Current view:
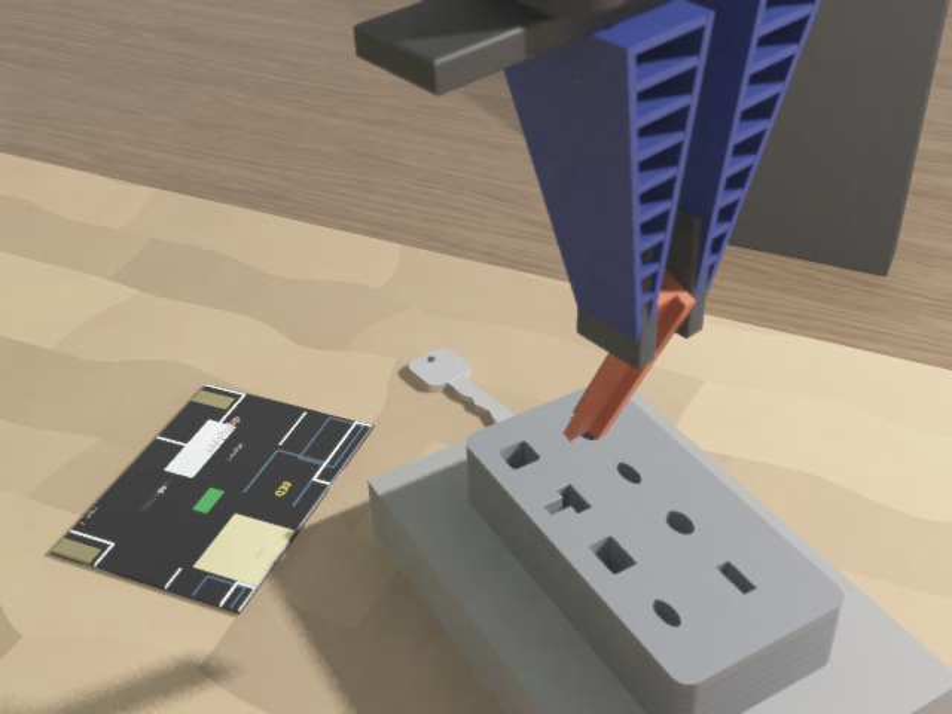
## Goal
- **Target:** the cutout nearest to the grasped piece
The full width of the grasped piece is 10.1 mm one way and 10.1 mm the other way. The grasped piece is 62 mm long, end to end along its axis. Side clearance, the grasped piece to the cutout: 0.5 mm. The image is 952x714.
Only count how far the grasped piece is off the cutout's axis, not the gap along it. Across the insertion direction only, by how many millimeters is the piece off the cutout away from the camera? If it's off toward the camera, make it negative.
-4.0 mm
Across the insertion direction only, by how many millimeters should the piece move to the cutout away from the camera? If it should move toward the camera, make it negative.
+4.0 mm
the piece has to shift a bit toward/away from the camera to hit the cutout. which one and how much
away, 4.0 mm
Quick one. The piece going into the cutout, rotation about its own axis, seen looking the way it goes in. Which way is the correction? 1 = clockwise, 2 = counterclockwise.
1
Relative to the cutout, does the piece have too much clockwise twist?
No.
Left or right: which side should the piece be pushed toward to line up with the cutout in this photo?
left
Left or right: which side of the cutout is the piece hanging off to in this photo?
right
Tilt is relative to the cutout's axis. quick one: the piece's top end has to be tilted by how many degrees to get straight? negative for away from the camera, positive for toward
-18°
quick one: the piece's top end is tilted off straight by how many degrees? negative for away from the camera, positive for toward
+18°
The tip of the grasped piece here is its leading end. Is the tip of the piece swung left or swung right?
It's swung left.
